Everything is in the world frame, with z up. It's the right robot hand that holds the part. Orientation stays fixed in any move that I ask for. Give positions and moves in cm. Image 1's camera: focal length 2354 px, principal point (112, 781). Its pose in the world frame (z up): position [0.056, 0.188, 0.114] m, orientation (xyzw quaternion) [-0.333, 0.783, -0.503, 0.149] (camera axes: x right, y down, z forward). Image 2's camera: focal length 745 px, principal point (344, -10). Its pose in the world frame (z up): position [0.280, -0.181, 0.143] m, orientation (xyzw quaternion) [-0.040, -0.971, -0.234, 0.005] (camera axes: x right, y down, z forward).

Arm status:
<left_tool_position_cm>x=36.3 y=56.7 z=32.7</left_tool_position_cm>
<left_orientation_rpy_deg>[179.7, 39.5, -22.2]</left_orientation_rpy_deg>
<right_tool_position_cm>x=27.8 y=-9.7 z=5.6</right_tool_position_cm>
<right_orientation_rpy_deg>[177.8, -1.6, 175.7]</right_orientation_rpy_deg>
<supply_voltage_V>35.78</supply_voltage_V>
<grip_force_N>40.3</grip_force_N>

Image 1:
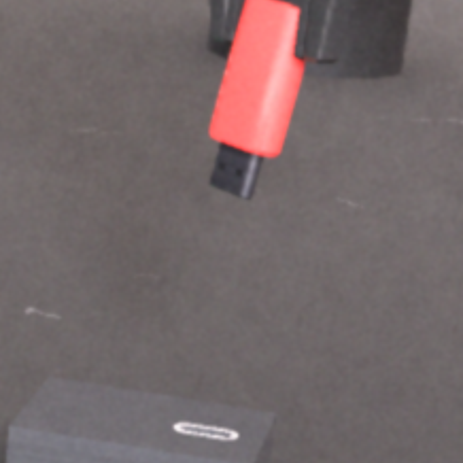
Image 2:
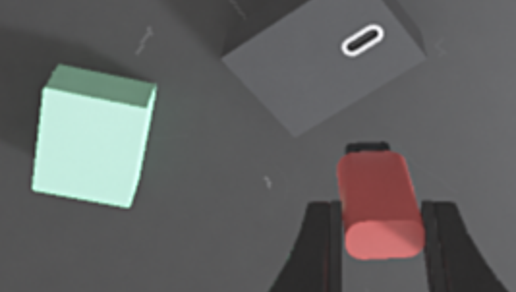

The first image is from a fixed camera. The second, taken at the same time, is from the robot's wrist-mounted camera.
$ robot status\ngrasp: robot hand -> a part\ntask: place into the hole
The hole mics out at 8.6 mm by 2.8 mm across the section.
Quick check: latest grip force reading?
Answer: 40.3 N
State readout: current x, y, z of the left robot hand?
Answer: x=36.3 y=56.7 z=32.7
